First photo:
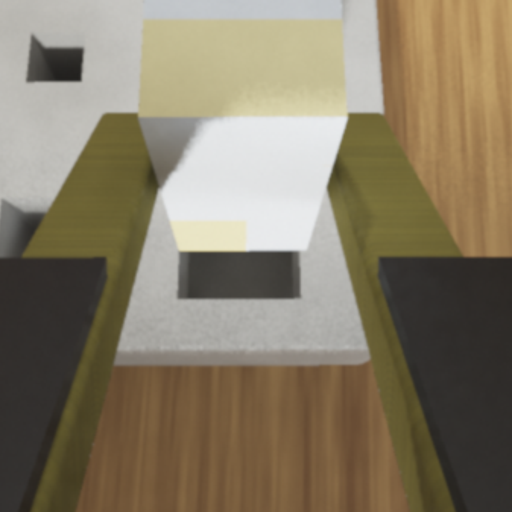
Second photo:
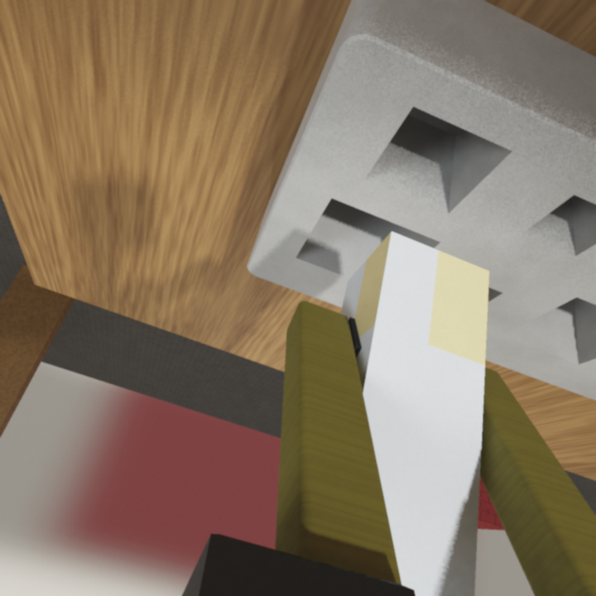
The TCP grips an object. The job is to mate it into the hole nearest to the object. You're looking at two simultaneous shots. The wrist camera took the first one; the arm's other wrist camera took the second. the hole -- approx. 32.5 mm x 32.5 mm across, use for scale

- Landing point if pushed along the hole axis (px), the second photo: [427, 167]
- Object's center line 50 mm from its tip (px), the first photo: [242, 105]
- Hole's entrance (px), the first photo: [239, 237]
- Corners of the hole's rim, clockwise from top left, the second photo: [413, 106], [512, 151], [448, 213], [364, 179]
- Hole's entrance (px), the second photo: [432, 166]
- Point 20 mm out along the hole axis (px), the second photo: [426, 214]
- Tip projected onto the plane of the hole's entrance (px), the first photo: [243, 233]
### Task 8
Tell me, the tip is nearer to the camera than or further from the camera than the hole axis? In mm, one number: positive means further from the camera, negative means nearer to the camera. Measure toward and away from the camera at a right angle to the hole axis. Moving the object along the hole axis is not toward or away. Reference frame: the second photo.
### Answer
0
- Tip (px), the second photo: [413, 276]
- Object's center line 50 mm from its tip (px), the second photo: [387, 461]
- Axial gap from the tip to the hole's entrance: 42 mm
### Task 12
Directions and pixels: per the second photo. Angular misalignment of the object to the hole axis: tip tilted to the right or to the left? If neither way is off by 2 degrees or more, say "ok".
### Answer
ok
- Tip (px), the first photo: [242, 189]
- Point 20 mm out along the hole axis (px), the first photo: [238, 218]
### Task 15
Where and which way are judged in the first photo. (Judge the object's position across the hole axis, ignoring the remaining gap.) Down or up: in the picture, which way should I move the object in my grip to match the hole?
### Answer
down
